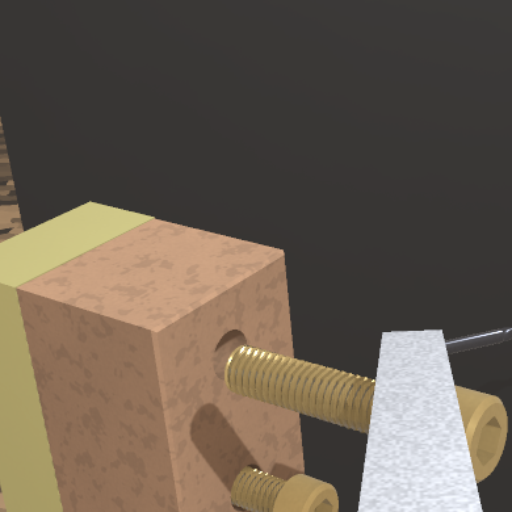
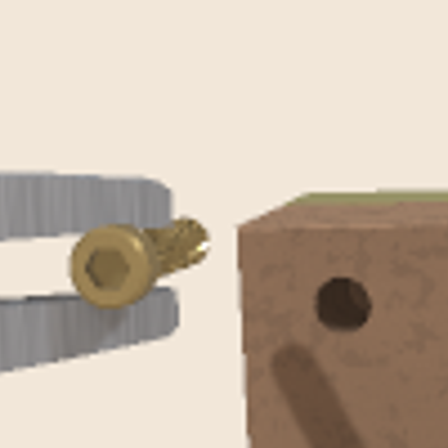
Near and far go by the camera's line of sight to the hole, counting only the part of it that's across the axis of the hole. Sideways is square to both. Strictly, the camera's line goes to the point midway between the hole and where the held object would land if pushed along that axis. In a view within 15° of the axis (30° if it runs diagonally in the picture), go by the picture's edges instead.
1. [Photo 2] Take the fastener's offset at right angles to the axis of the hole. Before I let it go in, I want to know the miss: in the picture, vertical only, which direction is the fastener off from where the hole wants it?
Up

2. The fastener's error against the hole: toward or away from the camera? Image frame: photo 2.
Away

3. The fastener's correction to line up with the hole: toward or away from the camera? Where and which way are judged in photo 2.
Toward

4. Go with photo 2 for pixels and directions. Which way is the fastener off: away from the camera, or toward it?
away
